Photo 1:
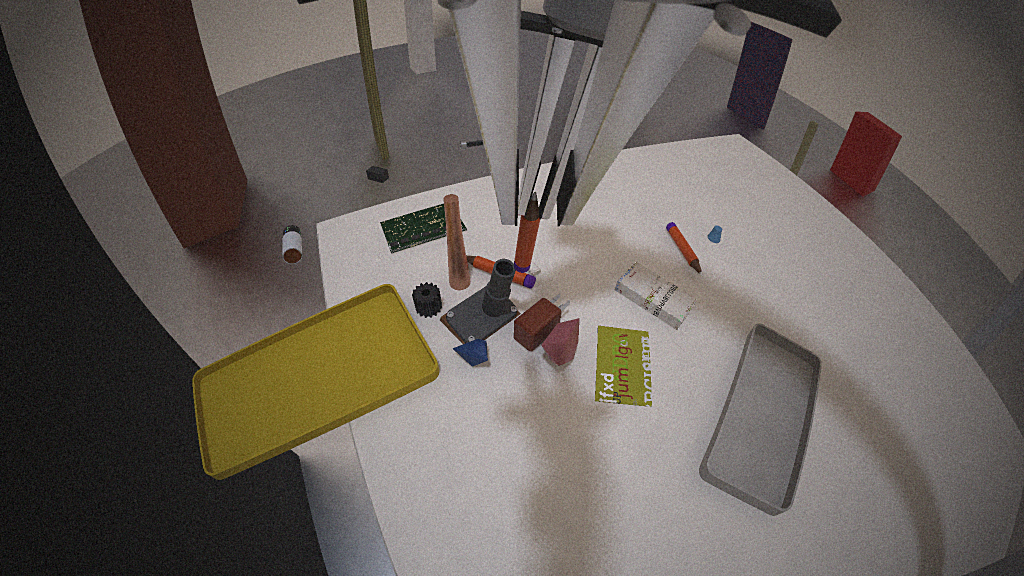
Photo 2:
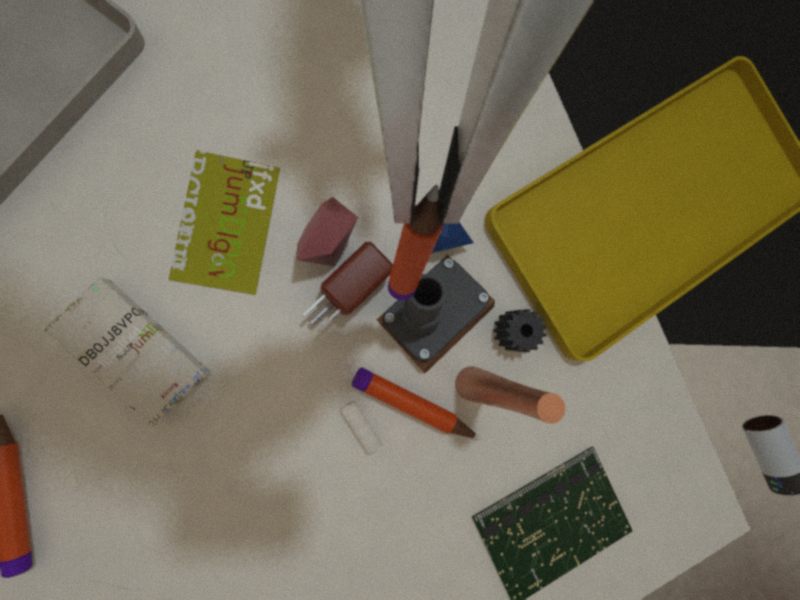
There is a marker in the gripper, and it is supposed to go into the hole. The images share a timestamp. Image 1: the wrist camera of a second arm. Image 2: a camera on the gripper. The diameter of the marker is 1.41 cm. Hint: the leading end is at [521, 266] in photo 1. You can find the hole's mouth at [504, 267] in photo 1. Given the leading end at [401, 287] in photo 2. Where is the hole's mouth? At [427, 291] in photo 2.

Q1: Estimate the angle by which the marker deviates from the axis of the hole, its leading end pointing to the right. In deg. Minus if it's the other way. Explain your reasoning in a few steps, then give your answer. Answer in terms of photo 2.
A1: Leading end at [401, 287]
50 mm back along its center line: [415, 245]
If it were straight, that would be at [402, 253]
The difference has a component of 11.7 px to the right
At about 2.48 px/mm, that's 11.7 / 2.48 = 4.7 mm
Its tail end leans asin(4.7 / 50) = 5° that way, so its leading end points to the left
=> -5

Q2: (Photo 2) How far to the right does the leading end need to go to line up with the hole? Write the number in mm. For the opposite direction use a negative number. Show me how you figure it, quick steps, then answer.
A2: Leading end at [401, 287], hole at [427, 291]
Gap along the axis ≈ 6.0 mm
Pushed straight in, it lands at [401, 290]
Its miss has a component of 26.4 px to the left
Scale that way ≈ 1.94 px/mm
Offset = 26.4 / 1.94 = 13.6 mm
=> 13.6

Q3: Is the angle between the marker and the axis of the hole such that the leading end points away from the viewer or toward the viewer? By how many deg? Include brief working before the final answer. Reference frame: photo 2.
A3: Leading end at [401, 287]
50 mm back along its center line: [415, 245]
If it were straight, that would be at [402, 253]
The difference has a component of 10.0 px away from the viewer
At about 2.34 px/mm, that's 10.0 / 2.34 = 4.3 mm
Its tail end leans asin(4.3 / 50) = 5° that way, so its leading end points toward the viewer
=> toward, 5°
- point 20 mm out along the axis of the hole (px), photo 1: [508, 254]
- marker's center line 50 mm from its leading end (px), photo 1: [528, 231]
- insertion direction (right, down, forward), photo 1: [-0.18, 0.52, 0.84]
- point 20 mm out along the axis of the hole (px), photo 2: [430, 280]
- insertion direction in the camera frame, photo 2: [0.00, 0.25, 0.97]
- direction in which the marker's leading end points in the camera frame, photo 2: [-0.11, 0.32, 0.94]
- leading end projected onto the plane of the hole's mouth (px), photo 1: [520, 270]
